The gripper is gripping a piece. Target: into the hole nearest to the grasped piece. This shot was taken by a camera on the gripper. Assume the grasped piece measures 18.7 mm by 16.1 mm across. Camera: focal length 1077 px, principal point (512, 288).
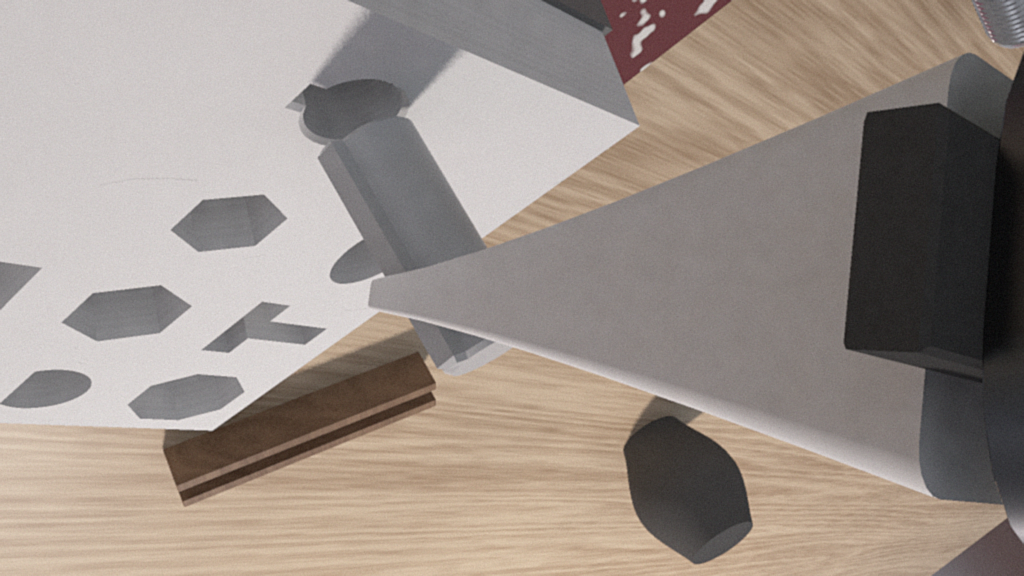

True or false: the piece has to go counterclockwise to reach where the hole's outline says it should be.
False.
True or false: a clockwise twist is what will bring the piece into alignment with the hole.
True
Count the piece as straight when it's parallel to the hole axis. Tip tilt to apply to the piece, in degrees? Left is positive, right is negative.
-14°
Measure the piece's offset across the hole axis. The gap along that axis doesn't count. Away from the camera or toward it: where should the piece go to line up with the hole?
Toward it
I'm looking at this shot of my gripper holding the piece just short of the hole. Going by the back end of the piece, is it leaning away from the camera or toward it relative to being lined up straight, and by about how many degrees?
Away from the camera, 10°
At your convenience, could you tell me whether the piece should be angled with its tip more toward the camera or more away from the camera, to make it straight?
Away
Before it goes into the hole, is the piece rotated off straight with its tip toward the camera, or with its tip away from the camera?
It's rotated with its tip toward the camera.
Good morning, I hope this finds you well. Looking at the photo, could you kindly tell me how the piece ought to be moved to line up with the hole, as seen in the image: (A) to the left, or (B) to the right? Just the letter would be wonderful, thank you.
A
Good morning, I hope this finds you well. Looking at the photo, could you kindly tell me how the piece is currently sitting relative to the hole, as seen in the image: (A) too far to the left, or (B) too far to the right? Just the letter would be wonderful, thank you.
B
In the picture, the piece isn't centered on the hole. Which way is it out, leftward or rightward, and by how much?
Rightward, 1.0 mm
